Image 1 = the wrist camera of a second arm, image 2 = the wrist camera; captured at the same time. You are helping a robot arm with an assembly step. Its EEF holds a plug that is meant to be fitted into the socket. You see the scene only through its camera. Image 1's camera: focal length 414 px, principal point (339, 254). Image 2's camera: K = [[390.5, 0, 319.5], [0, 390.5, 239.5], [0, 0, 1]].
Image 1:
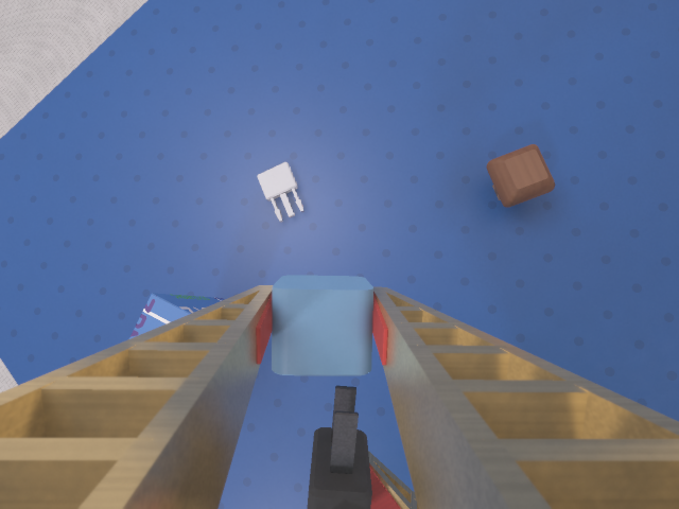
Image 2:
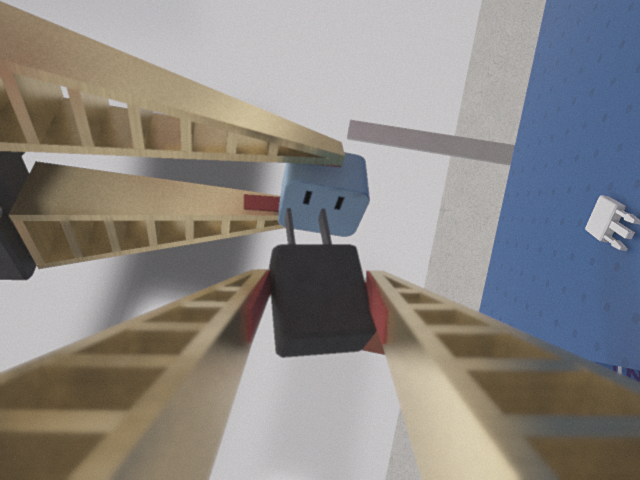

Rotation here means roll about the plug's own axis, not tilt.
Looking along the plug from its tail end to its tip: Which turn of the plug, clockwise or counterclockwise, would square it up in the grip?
counterclockwise
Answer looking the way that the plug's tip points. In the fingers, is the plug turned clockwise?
yes
